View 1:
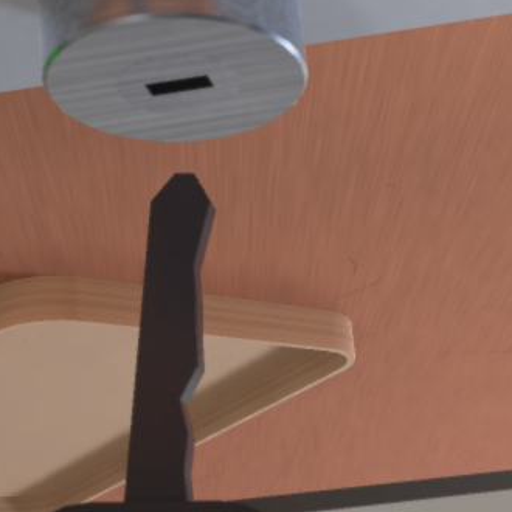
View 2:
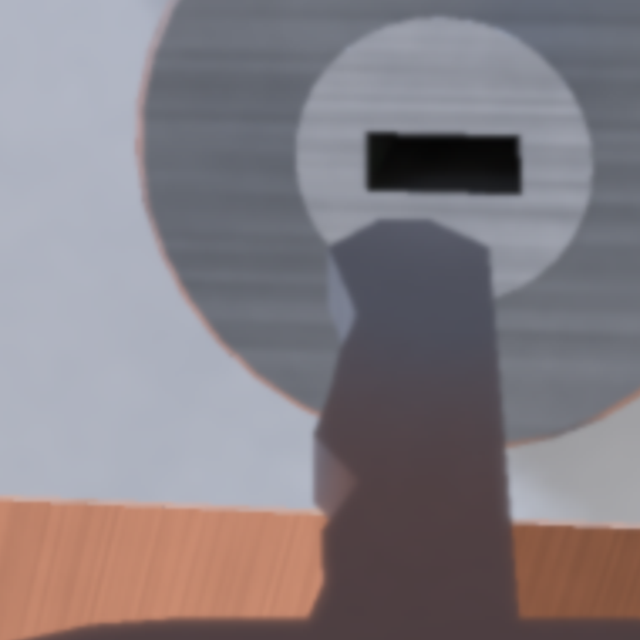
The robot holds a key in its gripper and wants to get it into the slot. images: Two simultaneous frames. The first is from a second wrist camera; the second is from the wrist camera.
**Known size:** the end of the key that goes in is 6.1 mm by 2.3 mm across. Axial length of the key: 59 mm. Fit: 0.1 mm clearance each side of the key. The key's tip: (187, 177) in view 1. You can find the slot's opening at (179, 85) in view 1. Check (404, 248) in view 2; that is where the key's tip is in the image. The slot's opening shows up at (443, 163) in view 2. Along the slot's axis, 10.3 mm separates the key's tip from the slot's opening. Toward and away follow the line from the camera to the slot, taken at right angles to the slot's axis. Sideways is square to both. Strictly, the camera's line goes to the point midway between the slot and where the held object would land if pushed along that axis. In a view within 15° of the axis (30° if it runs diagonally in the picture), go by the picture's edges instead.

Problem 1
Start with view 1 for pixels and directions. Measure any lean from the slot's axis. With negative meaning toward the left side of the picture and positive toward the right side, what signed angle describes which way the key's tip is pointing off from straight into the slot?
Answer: +9°
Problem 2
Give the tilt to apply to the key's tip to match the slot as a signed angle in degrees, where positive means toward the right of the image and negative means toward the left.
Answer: -9°
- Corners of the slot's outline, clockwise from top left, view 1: (143, 84), (207, 74), (214, 86), (152, 96)
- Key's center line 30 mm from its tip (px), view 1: (163, 474)
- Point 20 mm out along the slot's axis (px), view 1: (195, 268)
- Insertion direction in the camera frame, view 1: [-0.17, -0.95, 0.27]
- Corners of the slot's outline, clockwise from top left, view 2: (364, 131), (521, 134), (521, 195), (366, 191)
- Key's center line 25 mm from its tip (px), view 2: (404, 544)
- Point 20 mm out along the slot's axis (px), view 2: (360, 343)
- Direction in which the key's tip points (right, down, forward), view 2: [0.00, -0.39, 0.92]
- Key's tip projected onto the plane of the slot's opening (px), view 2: (443, 163)
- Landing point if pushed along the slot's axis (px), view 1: (179, 85)
